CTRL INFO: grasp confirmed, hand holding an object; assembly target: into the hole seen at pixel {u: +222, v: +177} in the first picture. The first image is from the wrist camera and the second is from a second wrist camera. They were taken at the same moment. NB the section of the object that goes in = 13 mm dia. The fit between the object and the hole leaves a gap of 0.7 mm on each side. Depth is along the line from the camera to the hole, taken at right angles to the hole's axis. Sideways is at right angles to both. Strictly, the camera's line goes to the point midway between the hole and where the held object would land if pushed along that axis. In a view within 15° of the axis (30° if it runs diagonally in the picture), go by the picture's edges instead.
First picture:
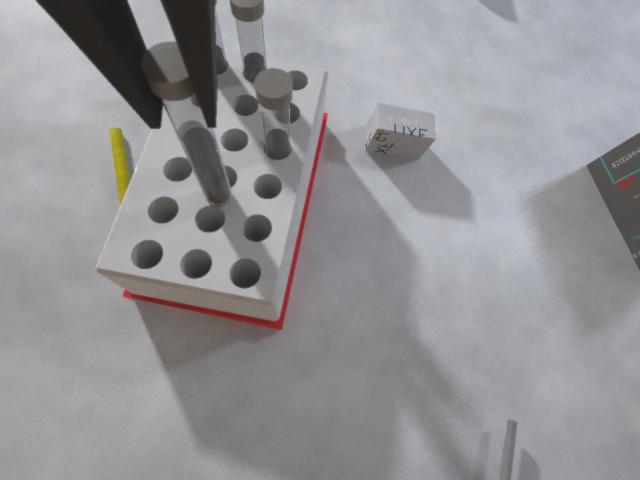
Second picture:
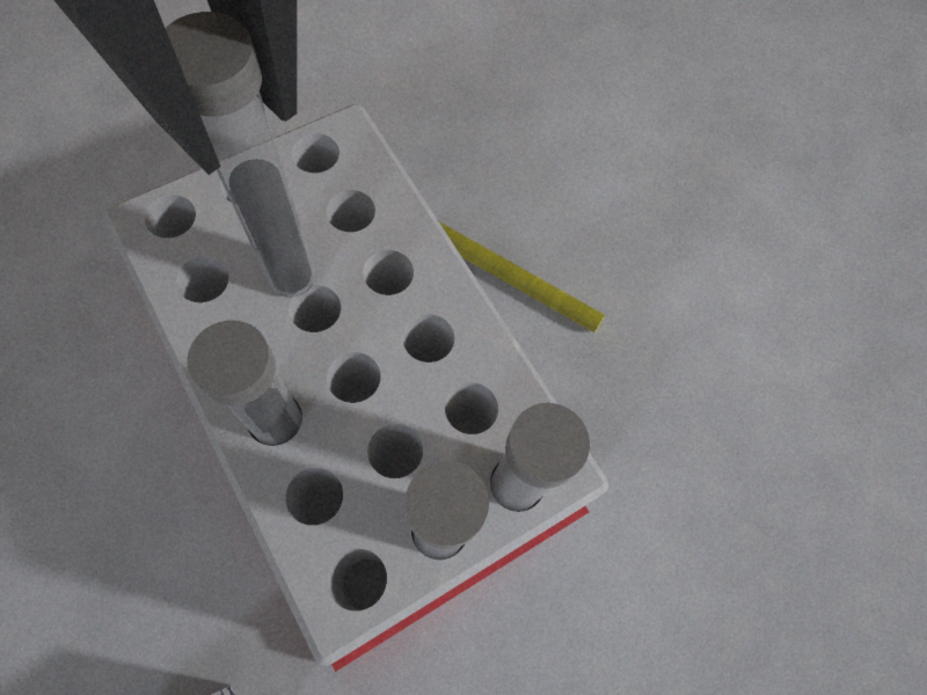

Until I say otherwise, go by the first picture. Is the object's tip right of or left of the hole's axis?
left
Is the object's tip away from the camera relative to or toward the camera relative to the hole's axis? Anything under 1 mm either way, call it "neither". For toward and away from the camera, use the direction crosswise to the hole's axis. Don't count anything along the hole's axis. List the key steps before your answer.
The first picture: tip at (219, 195), hole at (222, 177)
The second picture: tip at (292, 277), hole at (315, 308)
Let g be the gap along the axis, d the offset away from the first picture's camera, and s the offset to the right in the first picture
s ≈ -4.6 mm
In the first picture it looks -7.8 mm out along the axis: 0.52 g + 0.86 d + 0.02 s = -7.8
In the second picture it looks 10.1 mm out along the axis: 0.43 g - 0.67 d - 0.6 s = 10.1
Solving: g = 1.6 mm, d = -9.9 mm
=> toward
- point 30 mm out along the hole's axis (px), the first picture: (211, 142)
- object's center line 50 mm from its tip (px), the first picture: (195, 133)
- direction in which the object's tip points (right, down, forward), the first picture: [-0.06, 0.36, 0.93]
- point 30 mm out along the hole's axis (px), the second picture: (297, 256)
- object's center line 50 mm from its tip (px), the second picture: (251, 171)
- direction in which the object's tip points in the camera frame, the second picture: [-0.06, 0.35, 0.93]
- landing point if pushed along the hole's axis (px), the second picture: (293, 279)
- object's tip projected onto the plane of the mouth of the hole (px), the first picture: (219, 197)
